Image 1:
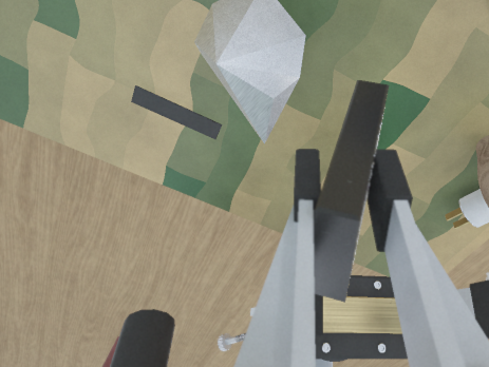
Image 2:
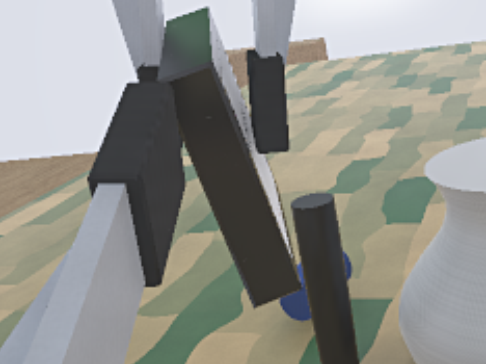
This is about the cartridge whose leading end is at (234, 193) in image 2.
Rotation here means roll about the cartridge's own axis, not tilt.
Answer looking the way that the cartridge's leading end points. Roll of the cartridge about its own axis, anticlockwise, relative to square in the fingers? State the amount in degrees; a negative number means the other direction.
-16
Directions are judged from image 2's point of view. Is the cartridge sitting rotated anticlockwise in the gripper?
yes
